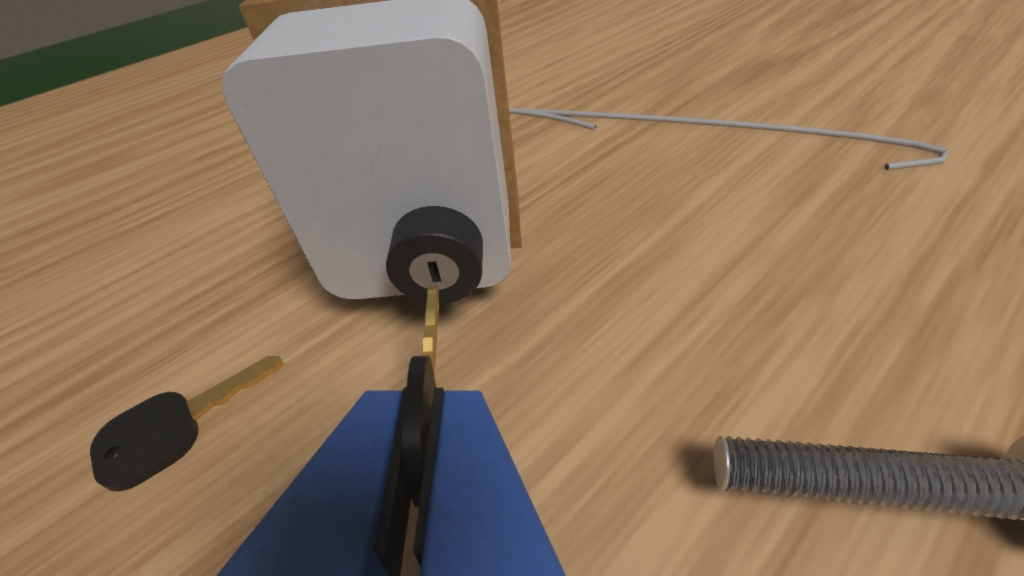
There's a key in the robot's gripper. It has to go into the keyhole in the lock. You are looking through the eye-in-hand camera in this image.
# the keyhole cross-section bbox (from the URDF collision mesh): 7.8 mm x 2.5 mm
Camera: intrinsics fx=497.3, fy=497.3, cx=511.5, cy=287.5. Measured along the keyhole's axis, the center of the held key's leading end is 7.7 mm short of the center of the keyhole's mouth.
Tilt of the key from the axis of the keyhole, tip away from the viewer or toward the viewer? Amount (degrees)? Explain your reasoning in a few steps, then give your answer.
If it were straight, the key would be seen about 45° from end-on
It's seen about 44° from end-on
Its back end leans 45 - 44 = 1° toward the viewer, so its tip points away from the viewer
=> 1° away
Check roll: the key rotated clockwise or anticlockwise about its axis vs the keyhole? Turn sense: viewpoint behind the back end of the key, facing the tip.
clockwise
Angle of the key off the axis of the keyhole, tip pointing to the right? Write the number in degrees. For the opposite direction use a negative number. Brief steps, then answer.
Tip at (433, 288)
50 mm back along its center line: (419, 473)
If it were straight, that would be at (411, 475)
The difference has a component of 7.7 px to the right
At about 5.41 px/mm, that's 7.7 / 5.41 = 1.4 mm
Its back end leans asin(1.4 / 50) = 2° that way, so its tip points to the left
=> -2
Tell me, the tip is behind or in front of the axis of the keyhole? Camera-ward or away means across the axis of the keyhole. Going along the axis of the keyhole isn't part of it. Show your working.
Tip at (433, 288), keyhole at (434, 272)
Gap along the axis ≈ 7.7 mm
Pushed straight in, it lands at (436, 268)
Its miss has a component of 3.7 px toward the viewer
Scale that way ≈ 2.7 px/mm
Offset = 3.7 / 2.7 = 1.4 mm
=> in front
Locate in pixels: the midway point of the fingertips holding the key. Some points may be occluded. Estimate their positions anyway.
(427, 405)
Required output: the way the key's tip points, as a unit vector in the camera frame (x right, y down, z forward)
[-0.06, -0.69, 0.72]
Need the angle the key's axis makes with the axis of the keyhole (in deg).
2
